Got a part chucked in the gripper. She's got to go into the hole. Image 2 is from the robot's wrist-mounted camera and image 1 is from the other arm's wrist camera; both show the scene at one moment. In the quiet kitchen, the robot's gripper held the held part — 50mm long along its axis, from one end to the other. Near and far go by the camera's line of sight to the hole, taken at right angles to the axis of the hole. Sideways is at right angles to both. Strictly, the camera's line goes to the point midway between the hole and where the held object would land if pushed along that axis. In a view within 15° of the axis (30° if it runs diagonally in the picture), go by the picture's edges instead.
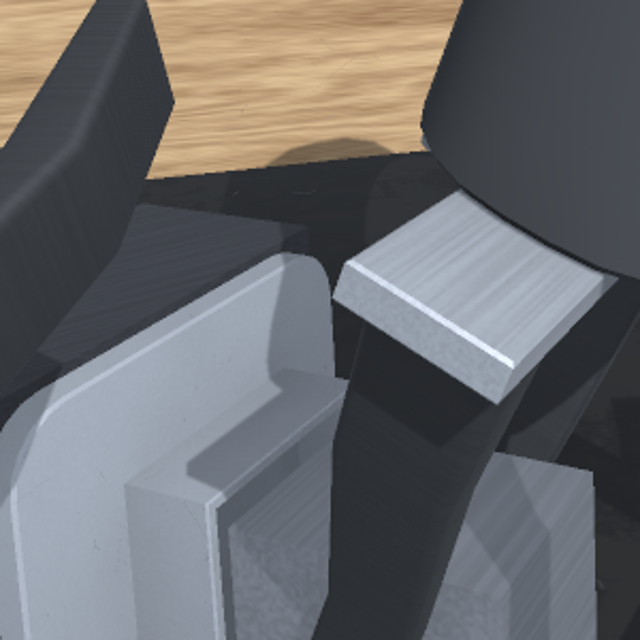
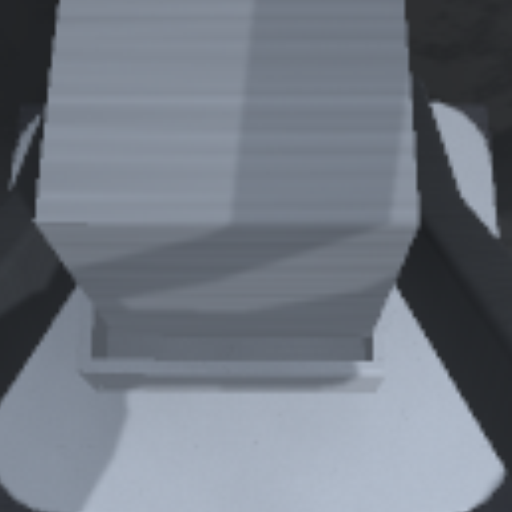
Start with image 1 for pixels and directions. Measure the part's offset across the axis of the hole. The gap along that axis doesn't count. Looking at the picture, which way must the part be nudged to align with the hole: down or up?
Up

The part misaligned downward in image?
Yes

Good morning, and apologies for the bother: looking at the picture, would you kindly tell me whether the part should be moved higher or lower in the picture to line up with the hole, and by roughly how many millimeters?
Higher, by 1.9 mm
